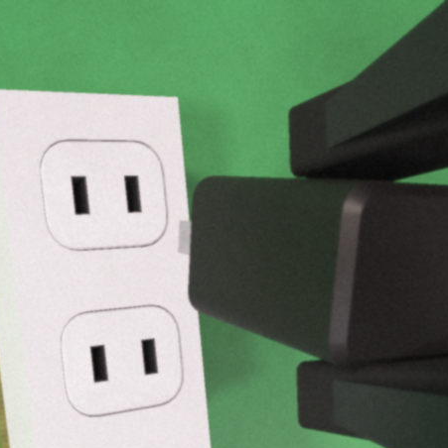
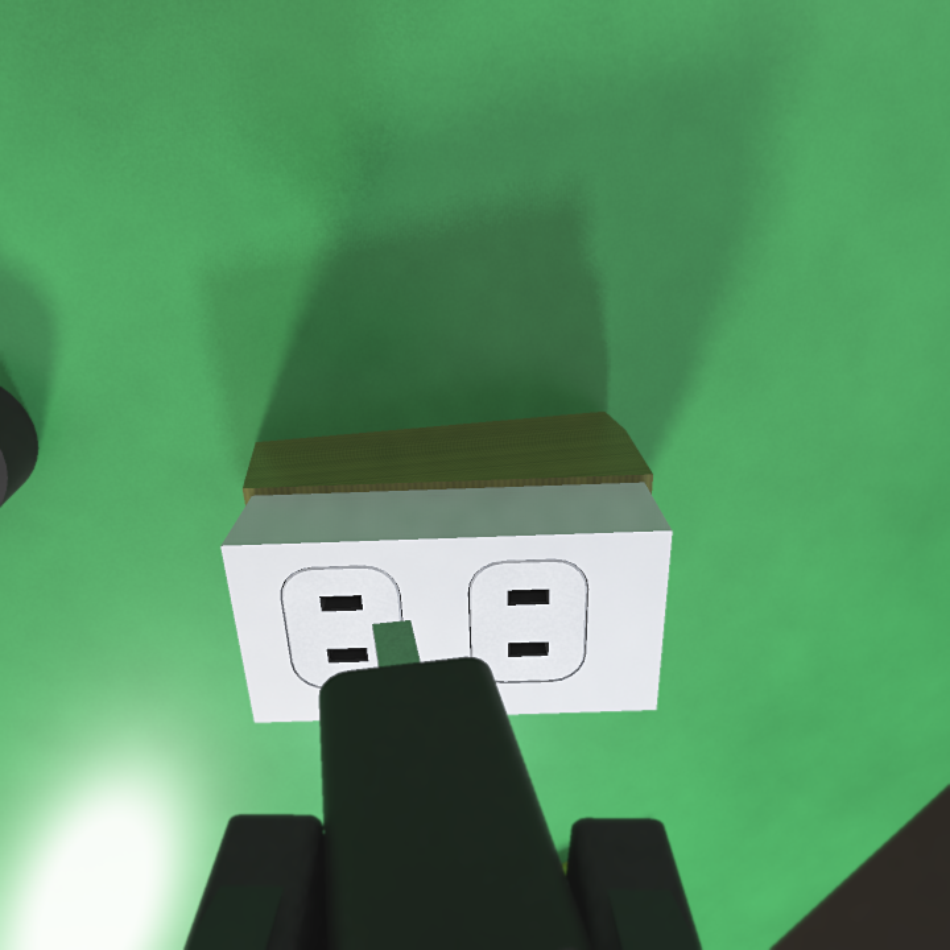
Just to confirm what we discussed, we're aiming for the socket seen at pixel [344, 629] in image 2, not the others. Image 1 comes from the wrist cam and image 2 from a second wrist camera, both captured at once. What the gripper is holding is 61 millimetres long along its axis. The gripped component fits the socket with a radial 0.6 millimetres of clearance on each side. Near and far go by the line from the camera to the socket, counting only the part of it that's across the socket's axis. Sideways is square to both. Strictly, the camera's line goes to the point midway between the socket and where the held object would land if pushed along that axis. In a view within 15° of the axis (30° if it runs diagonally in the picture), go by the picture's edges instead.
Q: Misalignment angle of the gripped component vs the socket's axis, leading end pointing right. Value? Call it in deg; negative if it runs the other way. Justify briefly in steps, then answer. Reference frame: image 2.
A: Leading end at (392, 655)
30 mm back along its center line: (418, 802)
If it were straight, that would be at (372, 800)
The difference has a component of 46.6 px right
At about 7.69 px/mm, that's 46.6 / 7.69 = 6.1 mm
Its tail end leans asin(6.1 / 30) = 12° that way, so its leading end points left
So: -12
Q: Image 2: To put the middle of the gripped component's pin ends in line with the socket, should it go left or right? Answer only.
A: left
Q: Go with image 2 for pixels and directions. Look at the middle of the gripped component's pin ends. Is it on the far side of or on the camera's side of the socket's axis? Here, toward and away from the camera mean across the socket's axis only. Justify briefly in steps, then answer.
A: Image 2: leading end at (392, 655), socket at (344, 629)
Image 1: leading end at (208, 236), socket at (107, 194)
Let g be the gap along the axis, d the offset away from image 2's camera, and s the offset to the right in image 2
s ≈ 9.4 mm
In image 2 it looks 2.4 mm out along the axis: 0.59 g + 0.8 d - 0.04 s = 2.4
In image 1 it looks 15.6 mm out along the axis: 0.41 g - 0.75 d - 0.51 s = 15.6
Solving: g = 23.9 mm, d = -14.1 mm
So: camera's side
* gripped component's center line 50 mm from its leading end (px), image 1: (372, 267)
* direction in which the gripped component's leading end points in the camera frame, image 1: [-0.44, -0.26, 0.86]
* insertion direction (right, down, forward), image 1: [-0.47, -0.06, 0.88]
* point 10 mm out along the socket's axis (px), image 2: (336, 660)
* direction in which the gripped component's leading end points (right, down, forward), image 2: [-0.21, -0.42, 0.88]
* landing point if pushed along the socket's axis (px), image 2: (402, 580)
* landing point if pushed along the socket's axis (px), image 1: (157, 248)
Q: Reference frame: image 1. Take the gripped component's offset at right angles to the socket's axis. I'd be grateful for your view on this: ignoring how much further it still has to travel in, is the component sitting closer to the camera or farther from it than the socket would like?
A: farther
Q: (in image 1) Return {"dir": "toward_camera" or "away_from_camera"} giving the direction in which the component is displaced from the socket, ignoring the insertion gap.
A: {"dir": "away_from_camera"}
